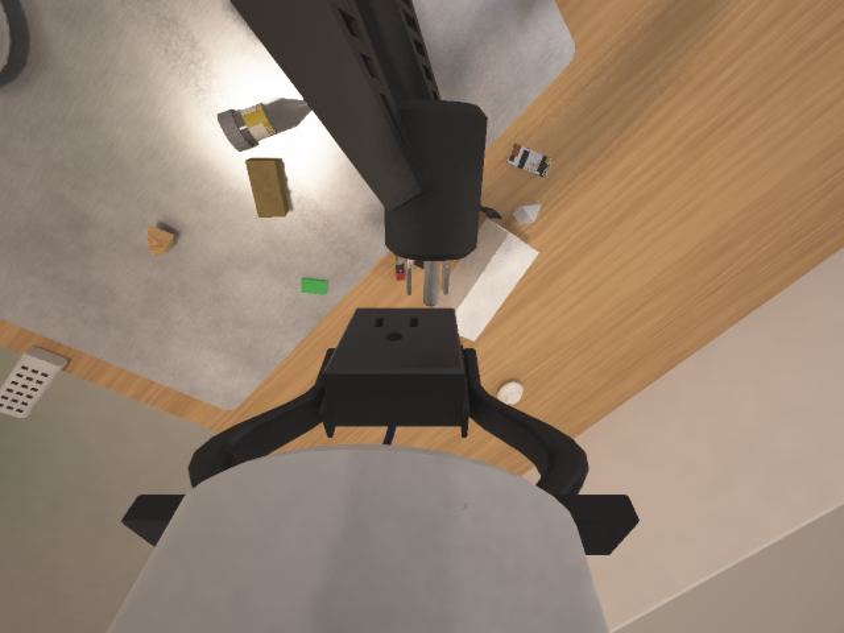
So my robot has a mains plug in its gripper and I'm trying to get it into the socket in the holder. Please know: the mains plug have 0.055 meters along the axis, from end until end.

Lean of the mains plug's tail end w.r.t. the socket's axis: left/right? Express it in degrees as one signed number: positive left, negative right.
-1.8
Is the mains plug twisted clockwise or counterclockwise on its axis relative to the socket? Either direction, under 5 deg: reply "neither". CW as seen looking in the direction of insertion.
counterclockwise
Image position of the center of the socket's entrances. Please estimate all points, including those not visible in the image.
[395, 328]
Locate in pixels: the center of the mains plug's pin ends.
[428, 297]
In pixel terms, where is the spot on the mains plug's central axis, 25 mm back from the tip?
[430, 221]
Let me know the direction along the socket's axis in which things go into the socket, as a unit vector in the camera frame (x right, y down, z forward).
[0.00, 0.91, 0.42]
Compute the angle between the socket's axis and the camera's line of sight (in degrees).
62.7
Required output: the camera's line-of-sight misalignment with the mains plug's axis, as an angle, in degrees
68.4
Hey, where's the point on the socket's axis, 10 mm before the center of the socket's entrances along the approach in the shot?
[394, 302]
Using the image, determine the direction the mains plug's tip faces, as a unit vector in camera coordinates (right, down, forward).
[-0.03, 0.91, 0.41]
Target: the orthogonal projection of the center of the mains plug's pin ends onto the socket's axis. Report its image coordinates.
[393, 297]
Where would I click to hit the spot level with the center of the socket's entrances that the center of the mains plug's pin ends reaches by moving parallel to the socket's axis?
[428, 328]
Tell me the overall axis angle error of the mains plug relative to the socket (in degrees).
1.9
